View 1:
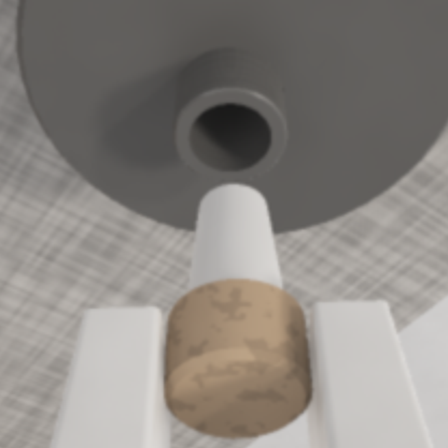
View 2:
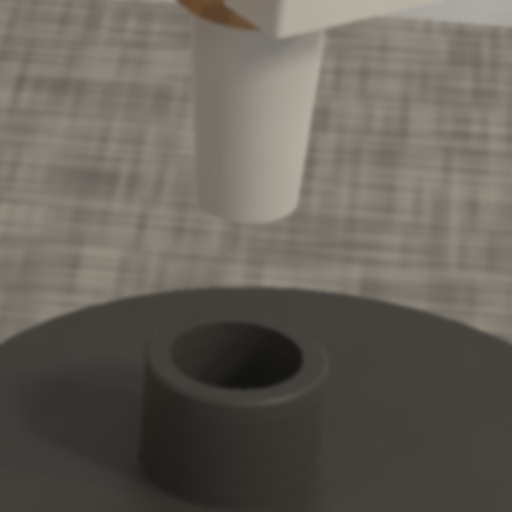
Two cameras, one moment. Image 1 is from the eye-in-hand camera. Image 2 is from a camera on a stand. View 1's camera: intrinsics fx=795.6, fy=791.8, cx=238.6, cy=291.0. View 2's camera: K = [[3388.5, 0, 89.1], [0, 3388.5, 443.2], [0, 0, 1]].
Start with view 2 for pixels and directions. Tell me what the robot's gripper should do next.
It's lined up and straight, so slide it straight in.
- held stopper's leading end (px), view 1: (233, 210)
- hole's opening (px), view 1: (230, 138)
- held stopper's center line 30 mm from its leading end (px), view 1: (237, 354)
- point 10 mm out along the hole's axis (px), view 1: (231, 173)
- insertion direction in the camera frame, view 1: [-0.02, -0.72, 0.69]
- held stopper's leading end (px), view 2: (246, 199)
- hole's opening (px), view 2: (236, 355)
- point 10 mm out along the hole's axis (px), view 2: (241, 276)
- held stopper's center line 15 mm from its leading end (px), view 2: (254, 73)
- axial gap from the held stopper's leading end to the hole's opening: 20 mm
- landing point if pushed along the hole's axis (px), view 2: (236, 356)
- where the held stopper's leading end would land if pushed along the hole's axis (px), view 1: (231, 139)
